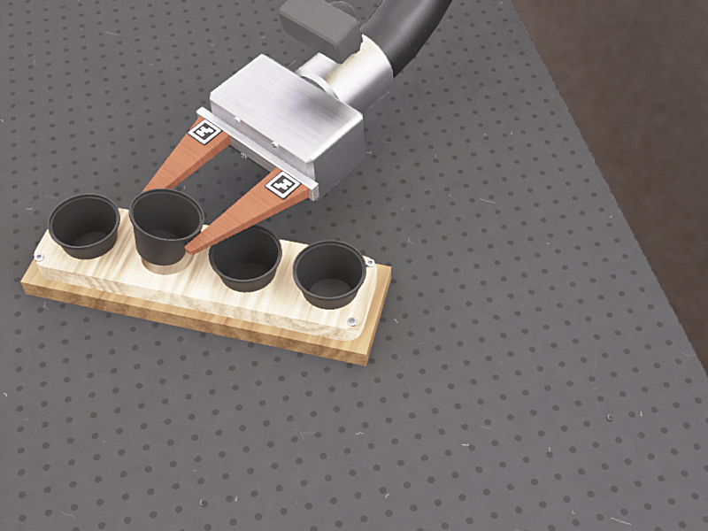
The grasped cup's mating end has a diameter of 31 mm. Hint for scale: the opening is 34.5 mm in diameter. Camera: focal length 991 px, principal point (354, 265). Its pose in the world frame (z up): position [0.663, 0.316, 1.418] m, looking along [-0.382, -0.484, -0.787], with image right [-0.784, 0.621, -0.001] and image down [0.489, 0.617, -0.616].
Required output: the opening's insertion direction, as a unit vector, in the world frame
[0.00, 0.00, -1.00]
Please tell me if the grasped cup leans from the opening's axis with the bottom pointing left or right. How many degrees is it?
Left, 16.3°
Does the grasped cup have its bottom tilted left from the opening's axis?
Yes
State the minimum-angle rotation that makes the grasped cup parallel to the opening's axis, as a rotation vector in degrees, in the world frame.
[5, 16, 0]
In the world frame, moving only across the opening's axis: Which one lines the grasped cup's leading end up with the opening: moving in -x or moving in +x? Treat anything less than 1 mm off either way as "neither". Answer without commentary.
-x
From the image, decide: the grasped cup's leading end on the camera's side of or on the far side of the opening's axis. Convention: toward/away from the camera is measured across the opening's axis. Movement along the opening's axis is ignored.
Camera's side
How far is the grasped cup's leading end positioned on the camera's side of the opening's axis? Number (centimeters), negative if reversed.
+0.22
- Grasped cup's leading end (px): (160, 247)
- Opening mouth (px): (167, 253)
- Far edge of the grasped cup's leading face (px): (156, 230)
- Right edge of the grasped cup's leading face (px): (185, 246)
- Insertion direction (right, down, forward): [0.00, 0.62, 0.79]
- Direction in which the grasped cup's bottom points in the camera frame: [-0.26, 0.68, 0.69]
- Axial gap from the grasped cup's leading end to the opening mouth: 1.01 cm
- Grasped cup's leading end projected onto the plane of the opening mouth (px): (163, 257)
